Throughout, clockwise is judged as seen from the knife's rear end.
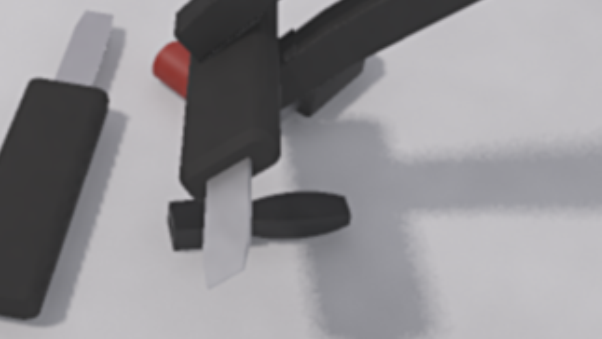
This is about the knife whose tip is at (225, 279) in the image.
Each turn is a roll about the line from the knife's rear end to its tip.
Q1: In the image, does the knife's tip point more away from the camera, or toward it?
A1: toward
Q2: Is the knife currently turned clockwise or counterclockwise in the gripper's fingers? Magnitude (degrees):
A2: counterclockwise, 6 deg
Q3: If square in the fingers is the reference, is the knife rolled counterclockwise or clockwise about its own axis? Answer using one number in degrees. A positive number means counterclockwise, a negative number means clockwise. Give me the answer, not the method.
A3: +6
